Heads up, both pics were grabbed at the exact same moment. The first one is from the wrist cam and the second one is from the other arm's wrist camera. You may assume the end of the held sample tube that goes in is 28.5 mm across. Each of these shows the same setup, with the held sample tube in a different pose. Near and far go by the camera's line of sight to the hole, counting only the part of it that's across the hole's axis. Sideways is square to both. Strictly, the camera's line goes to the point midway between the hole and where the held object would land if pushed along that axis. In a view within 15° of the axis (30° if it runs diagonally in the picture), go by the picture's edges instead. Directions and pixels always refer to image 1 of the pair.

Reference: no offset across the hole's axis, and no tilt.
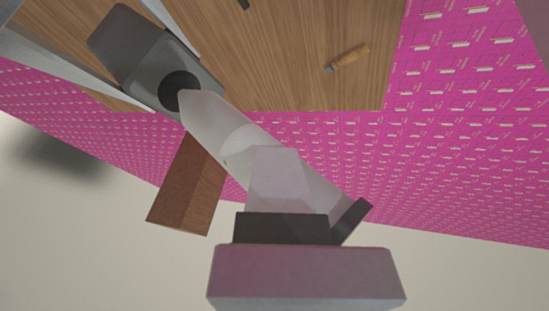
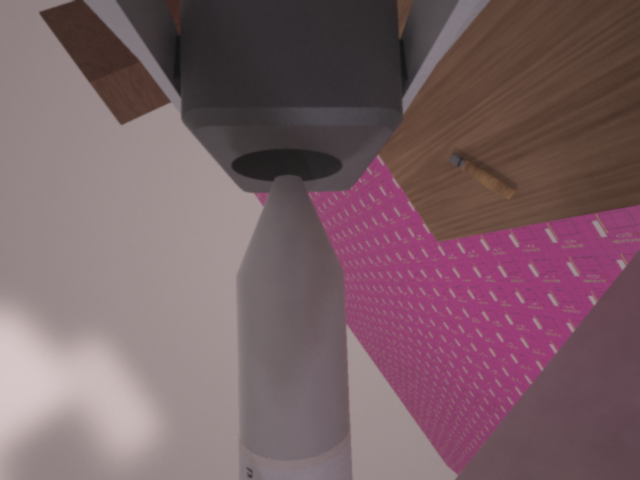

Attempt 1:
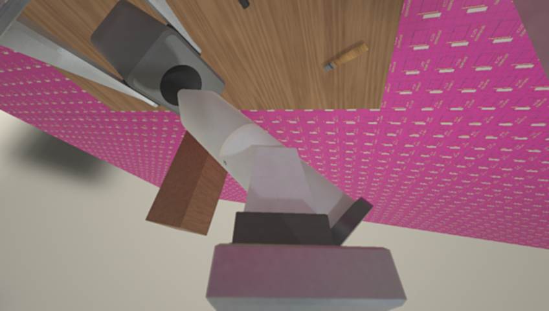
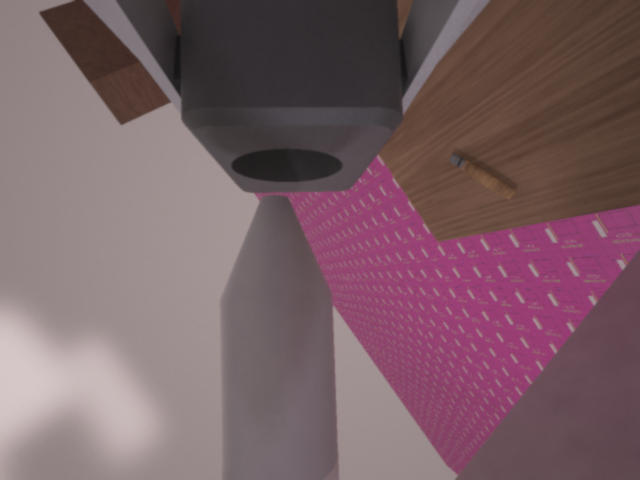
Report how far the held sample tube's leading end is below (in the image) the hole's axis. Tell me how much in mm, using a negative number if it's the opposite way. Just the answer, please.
3.7
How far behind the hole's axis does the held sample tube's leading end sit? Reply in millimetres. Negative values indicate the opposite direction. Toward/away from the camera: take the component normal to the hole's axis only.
-1.9
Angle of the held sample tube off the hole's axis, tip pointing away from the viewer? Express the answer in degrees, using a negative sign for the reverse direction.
0

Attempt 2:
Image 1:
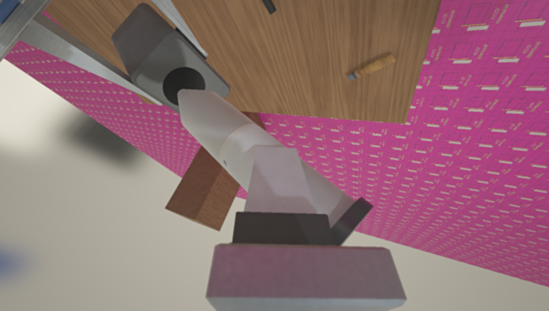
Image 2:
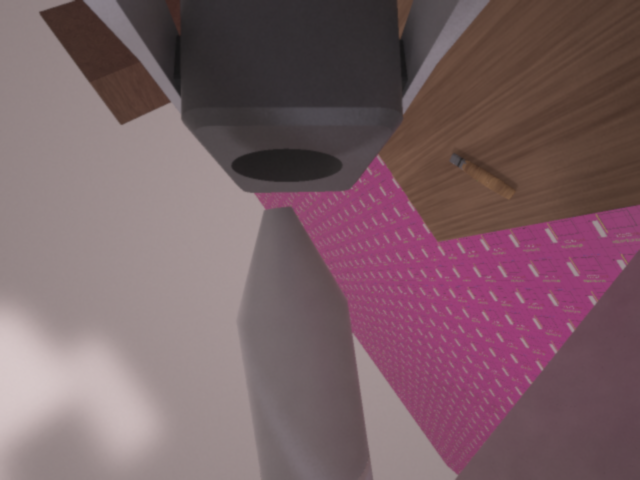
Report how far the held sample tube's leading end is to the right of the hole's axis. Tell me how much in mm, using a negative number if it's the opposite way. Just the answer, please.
-4.0
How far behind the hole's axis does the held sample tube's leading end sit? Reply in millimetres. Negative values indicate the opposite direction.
-4.2
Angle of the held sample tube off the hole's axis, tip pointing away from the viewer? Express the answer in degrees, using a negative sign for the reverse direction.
-3

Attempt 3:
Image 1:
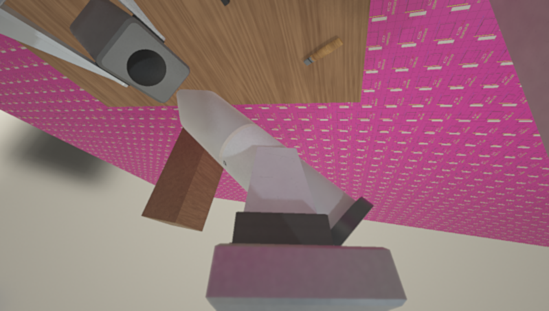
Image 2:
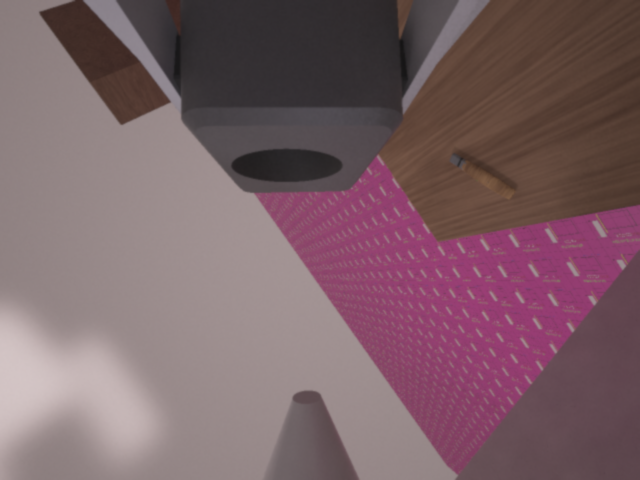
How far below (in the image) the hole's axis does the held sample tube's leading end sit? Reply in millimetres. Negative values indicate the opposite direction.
-5.6
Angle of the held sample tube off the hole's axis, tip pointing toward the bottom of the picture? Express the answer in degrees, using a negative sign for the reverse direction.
0

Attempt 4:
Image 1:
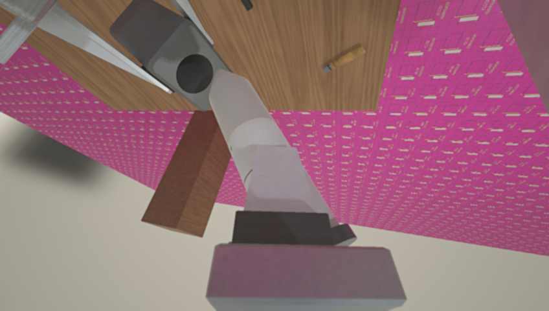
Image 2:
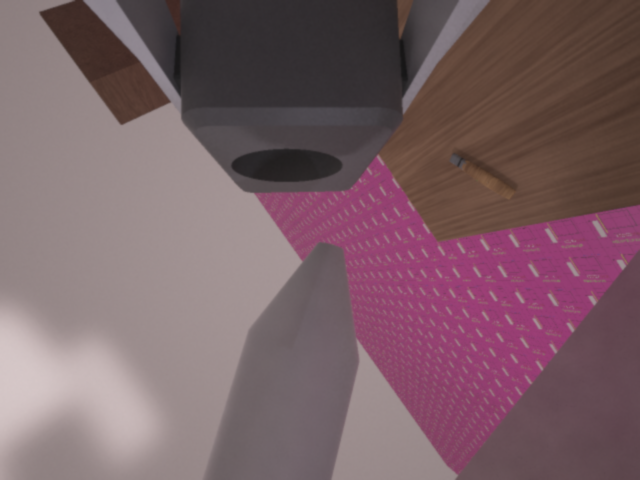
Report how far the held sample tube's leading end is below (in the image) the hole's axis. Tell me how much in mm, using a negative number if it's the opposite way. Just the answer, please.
-10.9
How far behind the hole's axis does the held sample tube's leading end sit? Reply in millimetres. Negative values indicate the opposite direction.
0.1
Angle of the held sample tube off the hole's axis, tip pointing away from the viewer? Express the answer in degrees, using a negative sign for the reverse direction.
9

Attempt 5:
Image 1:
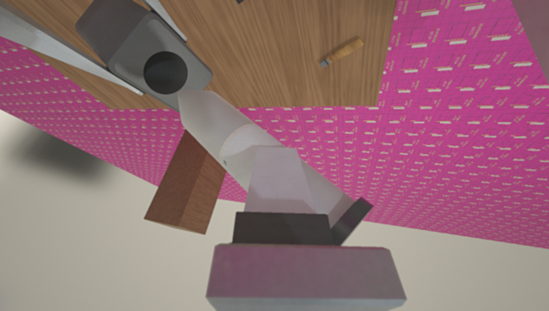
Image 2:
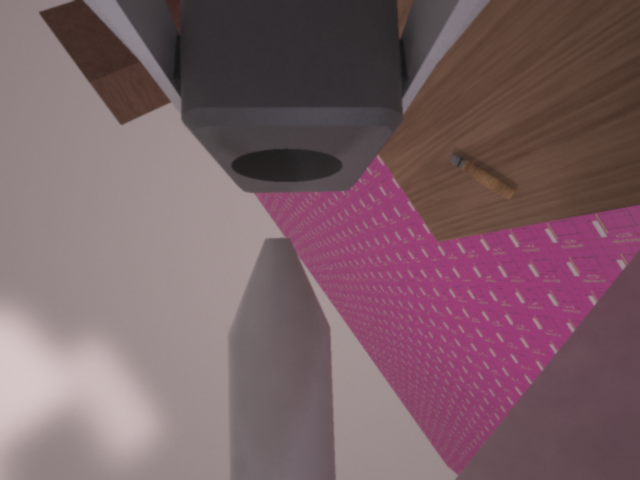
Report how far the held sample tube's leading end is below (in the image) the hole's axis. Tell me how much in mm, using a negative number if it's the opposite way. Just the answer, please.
3.3
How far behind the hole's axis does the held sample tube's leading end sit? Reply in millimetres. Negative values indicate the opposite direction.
5.5
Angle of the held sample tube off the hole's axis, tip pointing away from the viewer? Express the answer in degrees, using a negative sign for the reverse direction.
0
